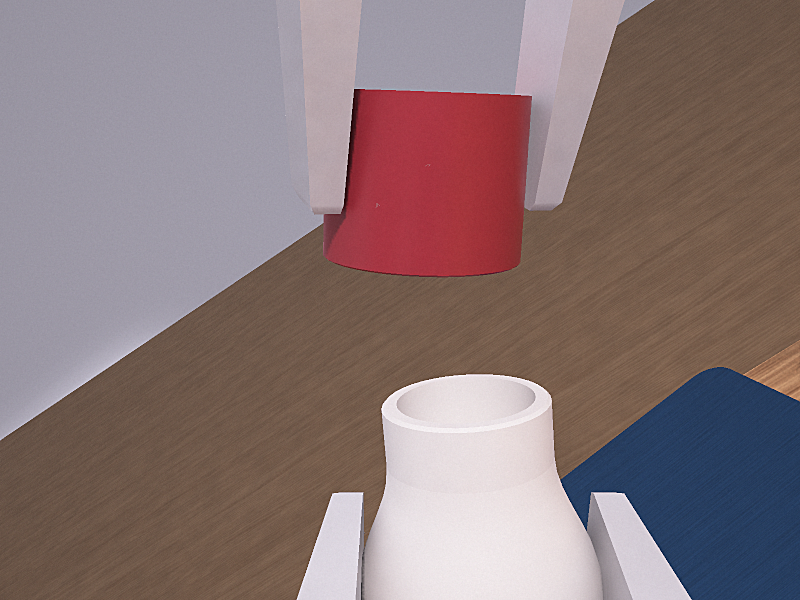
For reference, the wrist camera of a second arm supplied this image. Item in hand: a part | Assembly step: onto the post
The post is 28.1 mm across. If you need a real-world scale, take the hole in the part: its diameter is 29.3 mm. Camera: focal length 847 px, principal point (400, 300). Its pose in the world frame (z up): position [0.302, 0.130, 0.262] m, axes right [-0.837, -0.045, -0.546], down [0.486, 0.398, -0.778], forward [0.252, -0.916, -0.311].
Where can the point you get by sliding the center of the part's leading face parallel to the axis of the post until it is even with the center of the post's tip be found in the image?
(431, 381)
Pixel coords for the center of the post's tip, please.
(465, 398)
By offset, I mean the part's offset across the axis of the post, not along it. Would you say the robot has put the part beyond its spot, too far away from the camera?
Yes
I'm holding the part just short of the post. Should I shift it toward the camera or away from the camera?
I should shift it toward the camera.
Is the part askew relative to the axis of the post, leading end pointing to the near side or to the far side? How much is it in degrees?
Far side, 1 degree
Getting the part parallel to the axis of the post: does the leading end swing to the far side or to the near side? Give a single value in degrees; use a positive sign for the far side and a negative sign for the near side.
-1
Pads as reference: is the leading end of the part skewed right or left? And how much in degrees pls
0 degrees
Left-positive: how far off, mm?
5.7 mm
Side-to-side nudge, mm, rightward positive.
5.7 mm
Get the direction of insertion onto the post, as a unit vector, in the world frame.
[0.46, 0.20, -0.87]
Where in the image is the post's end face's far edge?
(462, 374)
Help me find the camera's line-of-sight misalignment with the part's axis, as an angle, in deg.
80 degrees
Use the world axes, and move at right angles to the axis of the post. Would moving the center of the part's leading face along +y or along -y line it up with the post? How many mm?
+y, 10.4 mm
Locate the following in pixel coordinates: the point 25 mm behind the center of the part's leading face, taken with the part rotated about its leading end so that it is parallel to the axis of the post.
(409, 109)
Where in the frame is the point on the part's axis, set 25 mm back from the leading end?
(427, 109)
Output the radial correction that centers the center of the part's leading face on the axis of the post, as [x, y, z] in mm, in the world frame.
[-6.3, 10.4, -0.9]
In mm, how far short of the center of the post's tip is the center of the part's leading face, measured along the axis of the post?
22.5 mm
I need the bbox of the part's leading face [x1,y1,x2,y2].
[323, 240, 519, 277]
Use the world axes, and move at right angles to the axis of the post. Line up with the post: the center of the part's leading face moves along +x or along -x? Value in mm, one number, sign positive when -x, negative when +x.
6.3
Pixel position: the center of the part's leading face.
(421, 257)
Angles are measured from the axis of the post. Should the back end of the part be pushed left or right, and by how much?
Left, 7°
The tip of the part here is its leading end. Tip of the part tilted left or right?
Left
